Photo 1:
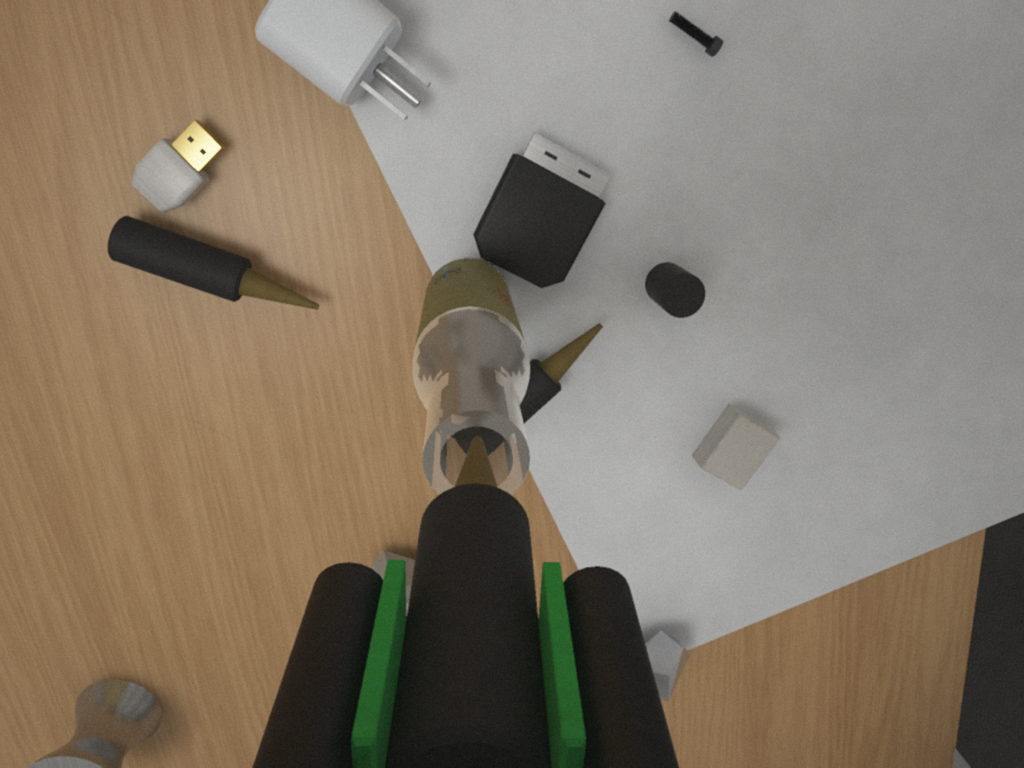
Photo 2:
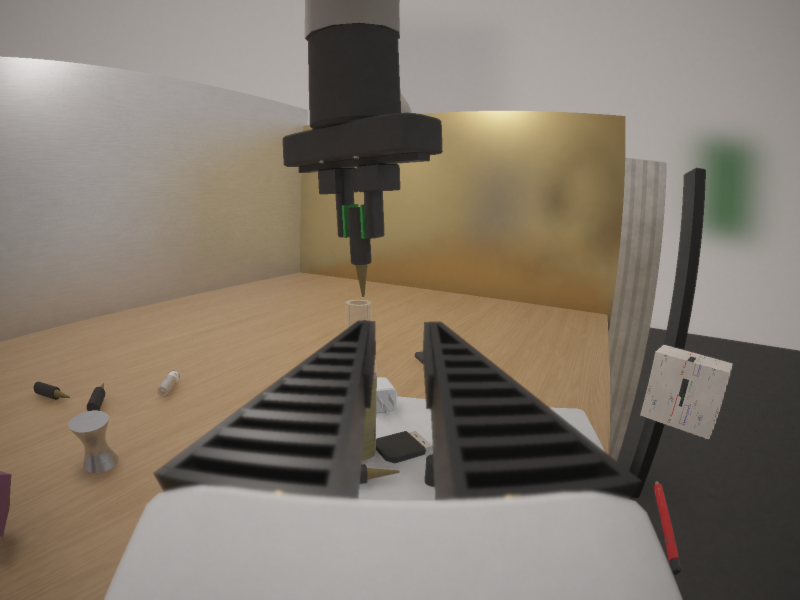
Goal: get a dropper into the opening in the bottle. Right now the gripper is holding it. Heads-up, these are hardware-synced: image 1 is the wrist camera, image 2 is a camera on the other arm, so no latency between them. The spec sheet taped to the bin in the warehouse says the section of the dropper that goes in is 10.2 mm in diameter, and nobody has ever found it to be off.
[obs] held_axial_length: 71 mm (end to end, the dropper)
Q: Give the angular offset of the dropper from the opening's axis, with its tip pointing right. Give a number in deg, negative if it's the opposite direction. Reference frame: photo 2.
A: +4

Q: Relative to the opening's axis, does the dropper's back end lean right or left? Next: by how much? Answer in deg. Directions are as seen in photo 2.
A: Left, 4°

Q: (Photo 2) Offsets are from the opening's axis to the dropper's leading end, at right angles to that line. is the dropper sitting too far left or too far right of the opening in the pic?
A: too far right

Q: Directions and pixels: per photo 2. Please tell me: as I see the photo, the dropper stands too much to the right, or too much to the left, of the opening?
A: Too much to the right

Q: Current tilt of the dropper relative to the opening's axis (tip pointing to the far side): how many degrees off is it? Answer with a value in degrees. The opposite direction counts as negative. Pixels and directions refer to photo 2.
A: +2

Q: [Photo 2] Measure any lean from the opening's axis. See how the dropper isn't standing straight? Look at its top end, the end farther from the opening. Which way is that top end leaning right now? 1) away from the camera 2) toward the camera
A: 2

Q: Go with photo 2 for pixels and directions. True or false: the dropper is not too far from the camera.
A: False

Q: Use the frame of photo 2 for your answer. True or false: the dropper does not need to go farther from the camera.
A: True
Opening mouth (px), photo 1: (476, 460)
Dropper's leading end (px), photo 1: (477, 441)
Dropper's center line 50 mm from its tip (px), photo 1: (472, 635)
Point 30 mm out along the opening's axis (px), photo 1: (481, 543)
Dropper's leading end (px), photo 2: (363, 296)
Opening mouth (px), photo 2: (358, 302)
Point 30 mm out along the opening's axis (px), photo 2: (359, 265)
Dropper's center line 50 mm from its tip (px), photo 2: (359, 234)
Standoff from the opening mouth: 3.8 mm
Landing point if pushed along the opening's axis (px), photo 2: (363, 301)
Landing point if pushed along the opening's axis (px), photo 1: (477, 433)
